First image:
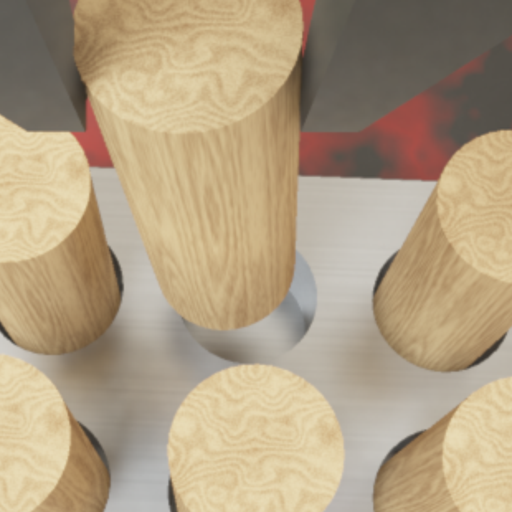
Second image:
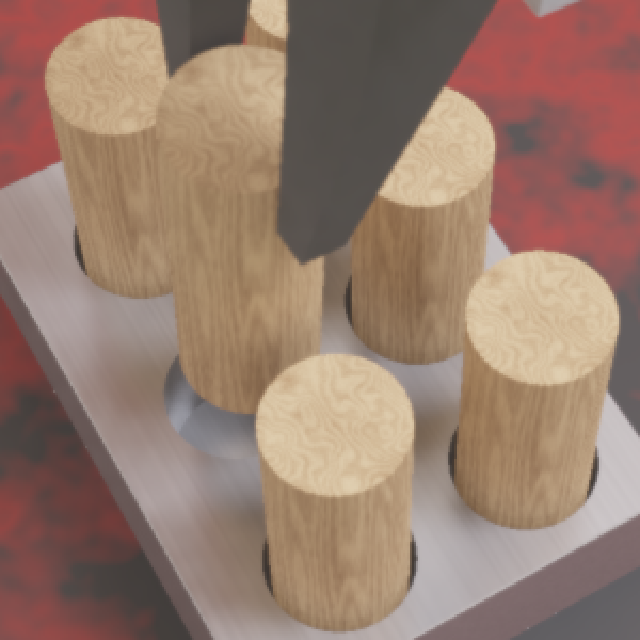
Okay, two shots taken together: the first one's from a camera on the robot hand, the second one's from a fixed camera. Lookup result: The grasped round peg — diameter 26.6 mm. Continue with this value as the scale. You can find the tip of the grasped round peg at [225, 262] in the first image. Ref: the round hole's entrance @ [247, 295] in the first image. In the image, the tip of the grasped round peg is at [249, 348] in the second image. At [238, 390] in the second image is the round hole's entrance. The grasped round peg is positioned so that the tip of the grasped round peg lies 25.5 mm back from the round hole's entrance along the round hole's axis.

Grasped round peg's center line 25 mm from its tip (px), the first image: [217, 216]
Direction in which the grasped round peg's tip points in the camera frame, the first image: [0.08, 0.30, 0.95]
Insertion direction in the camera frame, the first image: [0.00, 0.29, 0.96]
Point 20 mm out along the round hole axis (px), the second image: [232, 343]
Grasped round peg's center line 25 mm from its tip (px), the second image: [247, 290]
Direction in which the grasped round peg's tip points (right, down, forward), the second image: [-0.05, 0.47, 0.88]
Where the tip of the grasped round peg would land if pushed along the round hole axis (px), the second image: [256, 409]
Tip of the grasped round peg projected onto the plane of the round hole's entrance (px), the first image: [222, 299]
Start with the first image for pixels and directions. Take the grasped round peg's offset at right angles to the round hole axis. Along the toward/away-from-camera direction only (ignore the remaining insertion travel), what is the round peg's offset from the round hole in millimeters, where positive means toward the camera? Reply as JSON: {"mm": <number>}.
{"mm": 1.6}
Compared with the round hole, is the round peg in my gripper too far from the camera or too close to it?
It's too close to the camera.
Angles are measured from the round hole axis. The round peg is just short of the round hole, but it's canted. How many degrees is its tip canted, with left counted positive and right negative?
-4°
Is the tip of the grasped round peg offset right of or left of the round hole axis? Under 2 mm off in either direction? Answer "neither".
Left
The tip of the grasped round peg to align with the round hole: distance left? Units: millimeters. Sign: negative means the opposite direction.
-5.3
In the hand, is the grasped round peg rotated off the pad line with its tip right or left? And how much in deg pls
Right, 4°
